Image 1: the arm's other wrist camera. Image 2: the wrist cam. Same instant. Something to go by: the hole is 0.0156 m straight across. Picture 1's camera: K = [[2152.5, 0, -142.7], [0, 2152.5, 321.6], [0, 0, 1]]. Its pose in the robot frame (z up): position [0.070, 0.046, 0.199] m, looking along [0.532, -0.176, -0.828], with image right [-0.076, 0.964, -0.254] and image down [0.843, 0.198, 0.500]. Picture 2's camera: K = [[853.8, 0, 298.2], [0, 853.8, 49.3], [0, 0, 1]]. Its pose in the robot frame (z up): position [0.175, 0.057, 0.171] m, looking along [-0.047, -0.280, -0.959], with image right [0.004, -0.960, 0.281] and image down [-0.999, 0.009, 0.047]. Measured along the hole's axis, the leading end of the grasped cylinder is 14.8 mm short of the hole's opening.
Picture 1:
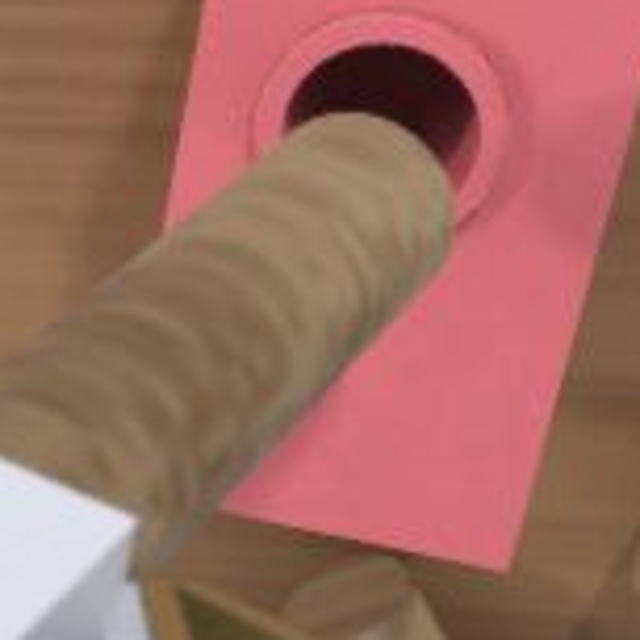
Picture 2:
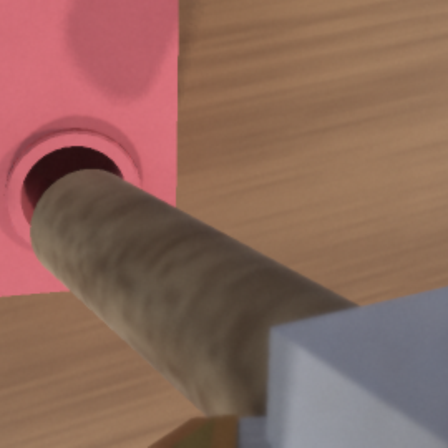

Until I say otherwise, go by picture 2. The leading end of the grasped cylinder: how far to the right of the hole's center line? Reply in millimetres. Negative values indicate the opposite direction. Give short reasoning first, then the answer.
Tip at [85, 223], hole at [74, 195]
Gap along the axis ≈ 14.8 mm
Pushed straight in, it lands at [81, 190]
Its miss has a component of 7.7 px to the right
Scale that way ≈ 6.82 px/mm
Offset = 7.7 / 6.82 = 1.1 mm
Final answer: 1.1
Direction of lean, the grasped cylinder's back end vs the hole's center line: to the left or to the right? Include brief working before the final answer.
Tip at [85, 223]
50 mm back along its center line: [290, 368]
If it were straight, that would be at [111, 436]
The difference has a component of 189.2 px to the right
At about 12.01 px/mm, that's 189.2 / 12.01 = 15.8 mm
Its back end leans asin(15.8 / 50) = 18° that way, so its tip points to the left
Final answer: Right
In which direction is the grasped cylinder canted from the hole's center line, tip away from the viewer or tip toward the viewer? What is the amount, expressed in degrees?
1° away
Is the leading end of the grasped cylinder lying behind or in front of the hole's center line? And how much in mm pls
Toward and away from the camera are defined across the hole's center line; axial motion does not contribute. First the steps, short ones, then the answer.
Picture 2: tip at [85, 223], hole at [74, 195]
Picture 1: tip at [357, 209], hole at [380, 136]
Let g be the gap along the axis, d the offset away from picture 2's camera, and s the offset to the right in picture 2
s ≈ 1.1 mm
In picture 2 it looks 4.0 mm out along the axis: 0.31 g + 0.95 d - 0.01 s = 4.0
In picture 1 it looks 5.6 mm out along the axis: 0.33 g - 0.94 d - 0.02 s = 5.6
Solving: g = 15.1 mm, d = -0.7 mm
Final answer: 0.7 mm in front
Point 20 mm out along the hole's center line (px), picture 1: [371, 228]
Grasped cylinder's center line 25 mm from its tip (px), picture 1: [219, 336]
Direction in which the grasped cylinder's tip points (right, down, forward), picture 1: [0.54, -0.37, 0.76]
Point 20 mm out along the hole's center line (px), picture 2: [78, 243]
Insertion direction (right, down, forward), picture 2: [-0.28, -0.15, 0.95]
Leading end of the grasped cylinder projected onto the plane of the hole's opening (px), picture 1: [364, 142]
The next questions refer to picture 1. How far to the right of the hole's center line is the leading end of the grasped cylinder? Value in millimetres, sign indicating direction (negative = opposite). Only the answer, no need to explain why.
-1.1
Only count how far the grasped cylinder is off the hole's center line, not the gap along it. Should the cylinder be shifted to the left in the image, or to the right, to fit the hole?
It should be shifted to the right.
